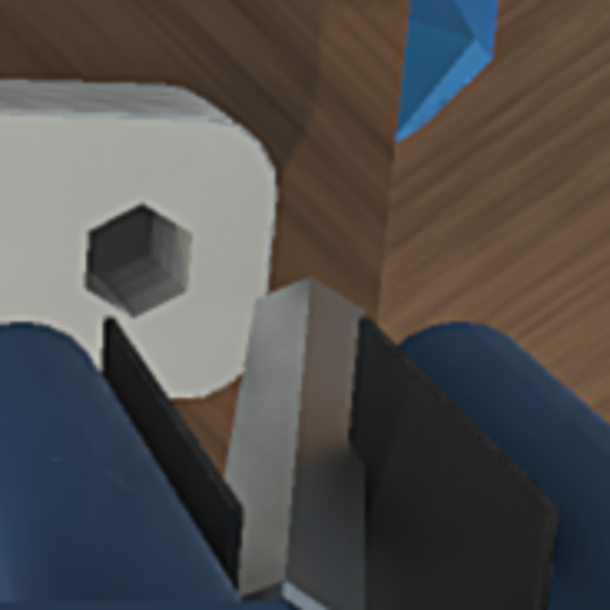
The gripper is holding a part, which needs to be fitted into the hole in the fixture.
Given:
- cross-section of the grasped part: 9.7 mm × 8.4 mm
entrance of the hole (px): x=138, y=261
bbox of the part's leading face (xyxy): [260, 284, 355, 378]
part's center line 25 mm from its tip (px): x=299, y=427
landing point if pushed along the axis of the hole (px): x=277, y=304
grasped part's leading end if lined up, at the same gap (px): x=162, y=286

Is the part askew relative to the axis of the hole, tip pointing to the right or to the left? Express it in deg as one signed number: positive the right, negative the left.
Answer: 20

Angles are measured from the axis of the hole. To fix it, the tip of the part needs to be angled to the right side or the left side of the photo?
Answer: It needs to be angled to the left side.

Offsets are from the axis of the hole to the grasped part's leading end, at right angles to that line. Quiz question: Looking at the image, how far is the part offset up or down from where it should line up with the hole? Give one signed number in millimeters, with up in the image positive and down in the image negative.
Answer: -4 mm

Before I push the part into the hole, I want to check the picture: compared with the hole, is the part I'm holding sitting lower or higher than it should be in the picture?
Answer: lower

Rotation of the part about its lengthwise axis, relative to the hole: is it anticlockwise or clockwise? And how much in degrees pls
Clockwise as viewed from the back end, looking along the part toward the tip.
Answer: 2° anticlockwise

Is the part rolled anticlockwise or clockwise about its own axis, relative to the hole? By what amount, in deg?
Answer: 2° anticlockwise

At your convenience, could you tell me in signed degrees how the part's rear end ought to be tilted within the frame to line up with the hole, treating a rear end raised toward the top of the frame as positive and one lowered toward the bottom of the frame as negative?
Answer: -2°

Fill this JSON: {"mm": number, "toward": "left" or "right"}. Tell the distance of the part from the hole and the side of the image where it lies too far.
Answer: {"mm": 12, "toward": "right"}

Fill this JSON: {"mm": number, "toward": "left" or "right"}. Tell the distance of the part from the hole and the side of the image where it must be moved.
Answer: {"mm": 12, "toward": "left"}
